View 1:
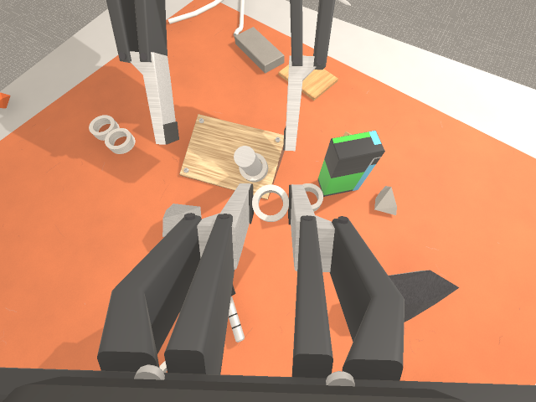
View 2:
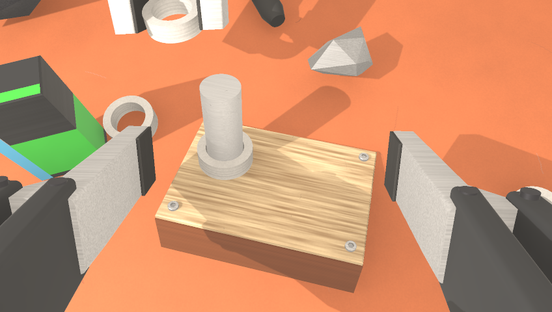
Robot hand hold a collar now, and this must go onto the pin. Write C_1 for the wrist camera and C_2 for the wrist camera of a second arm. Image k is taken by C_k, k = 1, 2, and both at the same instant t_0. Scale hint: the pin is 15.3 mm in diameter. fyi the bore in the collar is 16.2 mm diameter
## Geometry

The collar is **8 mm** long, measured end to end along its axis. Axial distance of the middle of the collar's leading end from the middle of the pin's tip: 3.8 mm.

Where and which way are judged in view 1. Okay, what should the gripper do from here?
Tilt the collar's back end 4.7° to the left and 3.4° toward the bottom of the picture, pivoting on its leading end. Shift the collar 19.1 mm to the left and 34.1 mm toward the top of the picture. Then slide it straight on.
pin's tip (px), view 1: (244, 156)
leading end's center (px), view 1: (270, 204)
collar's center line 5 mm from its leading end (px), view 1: (270, 203)
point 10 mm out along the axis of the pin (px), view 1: (241, 152)
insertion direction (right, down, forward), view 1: [0.10, 0.09, 0.99]
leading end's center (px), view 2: (176, 25)
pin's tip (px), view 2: (220, 86)
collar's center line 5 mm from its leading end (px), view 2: (173, 15)
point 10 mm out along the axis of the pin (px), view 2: (218, 64)
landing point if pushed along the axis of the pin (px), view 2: (177, 33)
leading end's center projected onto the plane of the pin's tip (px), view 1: (271, 204)
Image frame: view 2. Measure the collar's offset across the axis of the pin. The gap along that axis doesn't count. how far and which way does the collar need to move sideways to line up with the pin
13.9 mm right
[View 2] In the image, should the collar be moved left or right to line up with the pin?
Right
